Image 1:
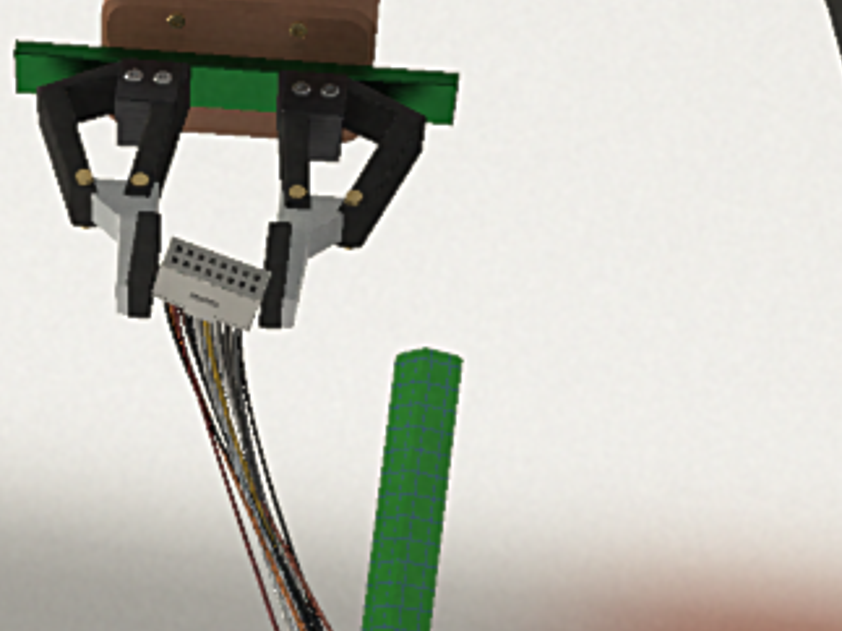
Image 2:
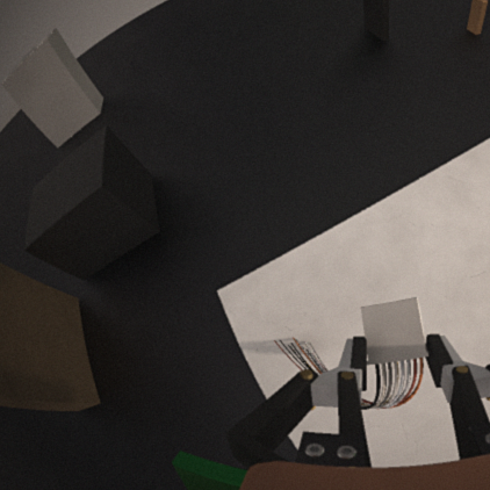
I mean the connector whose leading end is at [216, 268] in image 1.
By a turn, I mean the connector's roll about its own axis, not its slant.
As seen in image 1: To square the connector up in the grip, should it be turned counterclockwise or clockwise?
counterclockwise

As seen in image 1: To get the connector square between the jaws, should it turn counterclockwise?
yes

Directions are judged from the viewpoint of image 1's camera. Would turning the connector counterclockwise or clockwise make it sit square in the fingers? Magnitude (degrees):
counterclockwise, 14 deg

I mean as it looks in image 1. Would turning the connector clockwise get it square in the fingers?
no
